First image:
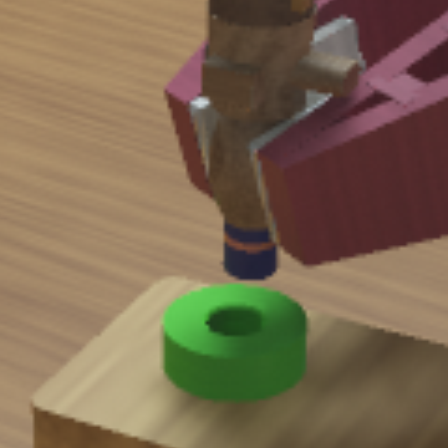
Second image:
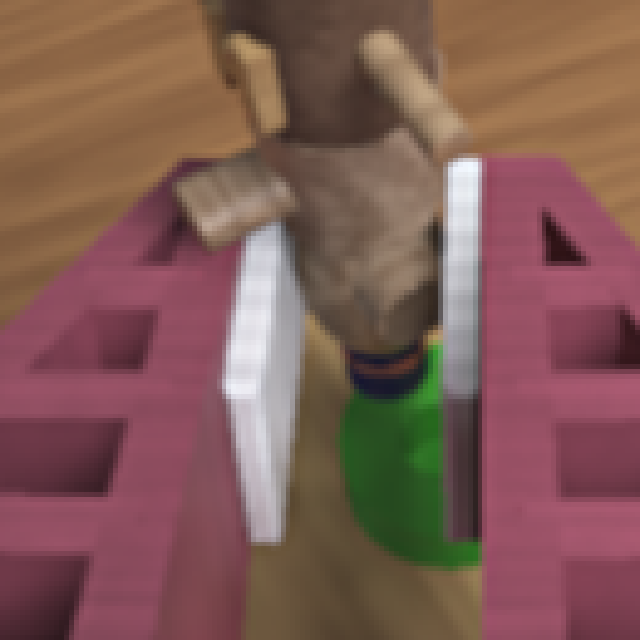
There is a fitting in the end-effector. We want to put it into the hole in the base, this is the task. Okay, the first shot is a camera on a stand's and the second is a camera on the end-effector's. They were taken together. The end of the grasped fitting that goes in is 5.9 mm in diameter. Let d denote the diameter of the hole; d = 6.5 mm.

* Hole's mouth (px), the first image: [234, 320]
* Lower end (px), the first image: [250, 267]
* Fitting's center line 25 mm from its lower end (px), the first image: [259, 52]
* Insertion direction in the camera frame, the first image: [0.04, 0.81, 0.59]
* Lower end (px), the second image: [389, 366]
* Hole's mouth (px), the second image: [449, 435]
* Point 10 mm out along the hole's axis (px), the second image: [444, 363]
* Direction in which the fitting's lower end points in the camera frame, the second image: [0.04, 0.58, 0.81]
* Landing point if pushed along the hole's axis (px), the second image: [396, 428]
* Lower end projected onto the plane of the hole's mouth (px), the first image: [248, 336]
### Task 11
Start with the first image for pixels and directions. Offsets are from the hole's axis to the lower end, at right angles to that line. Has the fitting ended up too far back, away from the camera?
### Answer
No
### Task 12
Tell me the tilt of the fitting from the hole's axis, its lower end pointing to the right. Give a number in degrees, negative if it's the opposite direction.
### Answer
-1
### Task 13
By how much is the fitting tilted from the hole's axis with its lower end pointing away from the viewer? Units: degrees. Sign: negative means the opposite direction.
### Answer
1
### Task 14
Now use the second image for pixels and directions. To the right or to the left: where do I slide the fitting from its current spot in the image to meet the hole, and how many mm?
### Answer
To the right, 4 mm
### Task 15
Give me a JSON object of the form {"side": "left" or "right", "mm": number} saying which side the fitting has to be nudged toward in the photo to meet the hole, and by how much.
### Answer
{"side": "right", "mm": 4}
